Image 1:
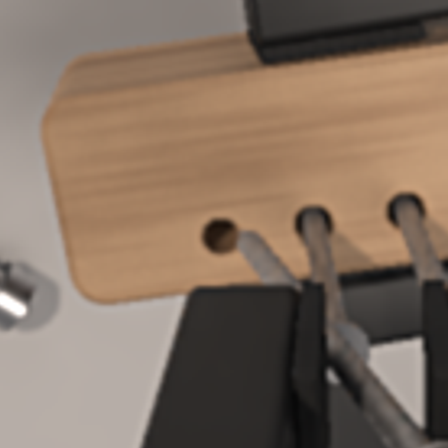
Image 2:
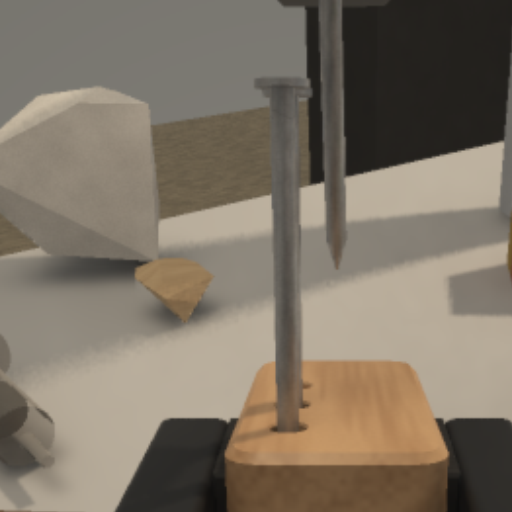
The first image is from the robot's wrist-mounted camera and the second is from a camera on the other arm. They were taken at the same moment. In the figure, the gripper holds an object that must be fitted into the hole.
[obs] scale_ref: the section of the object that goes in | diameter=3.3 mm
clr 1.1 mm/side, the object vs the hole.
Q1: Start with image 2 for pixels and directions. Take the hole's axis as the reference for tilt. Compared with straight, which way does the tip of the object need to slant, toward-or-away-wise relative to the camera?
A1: Toward the camera

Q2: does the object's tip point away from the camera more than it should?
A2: yes

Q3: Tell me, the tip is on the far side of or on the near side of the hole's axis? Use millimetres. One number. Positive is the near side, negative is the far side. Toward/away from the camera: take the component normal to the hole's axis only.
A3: 3.8
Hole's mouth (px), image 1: (220, 237)
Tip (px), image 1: (240, 231)
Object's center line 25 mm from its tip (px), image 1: (293, 297)
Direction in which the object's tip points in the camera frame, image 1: [-0.29, -0.40, 0.87]
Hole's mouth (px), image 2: (296, 385)
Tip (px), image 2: (337, 269)
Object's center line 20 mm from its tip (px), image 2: (333, 142)
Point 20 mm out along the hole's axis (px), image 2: (294, 269)
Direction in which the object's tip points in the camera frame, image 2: [0.03, 0.85, 0.52]
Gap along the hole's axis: 20.5 mm
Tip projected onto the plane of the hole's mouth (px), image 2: (337, 390)
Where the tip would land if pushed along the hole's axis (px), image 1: (238, 185)
